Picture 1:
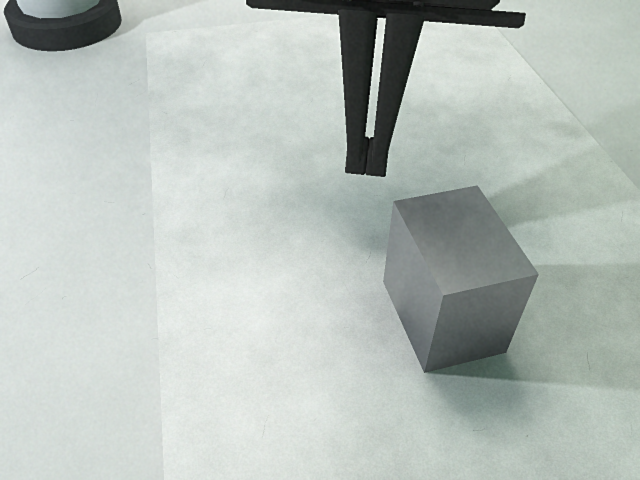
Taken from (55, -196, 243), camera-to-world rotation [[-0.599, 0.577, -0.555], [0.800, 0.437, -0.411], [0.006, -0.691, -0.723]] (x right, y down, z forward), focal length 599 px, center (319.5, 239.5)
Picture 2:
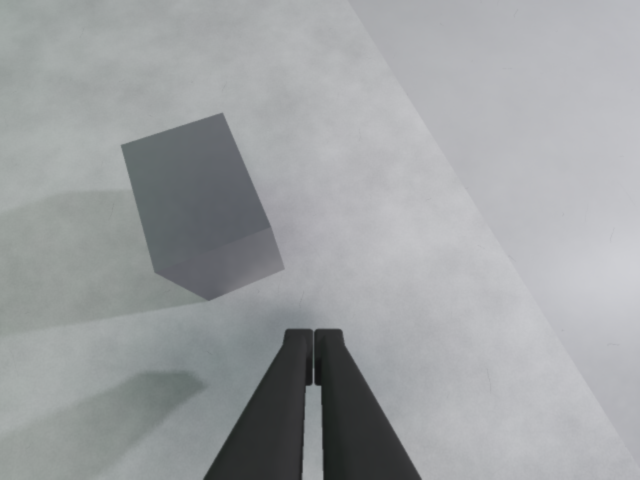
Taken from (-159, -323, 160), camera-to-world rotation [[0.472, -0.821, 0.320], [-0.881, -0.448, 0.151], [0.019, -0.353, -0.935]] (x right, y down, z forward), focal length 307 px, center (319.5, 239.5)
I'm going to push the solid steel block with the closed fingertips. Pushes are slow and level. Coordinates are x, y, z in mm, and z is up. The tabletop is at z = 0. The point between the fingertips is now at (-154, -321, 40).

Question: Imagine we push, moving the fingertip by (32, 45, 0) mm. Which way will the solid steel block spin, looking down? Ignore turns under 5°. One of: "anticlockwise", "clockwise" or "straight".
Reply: anticlockwise

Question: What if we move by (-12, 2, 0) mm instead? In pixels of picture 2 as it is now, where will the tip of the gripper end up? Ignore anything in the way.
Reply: (293, 368)

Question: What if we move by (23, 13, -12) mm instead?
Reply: (313, 278)
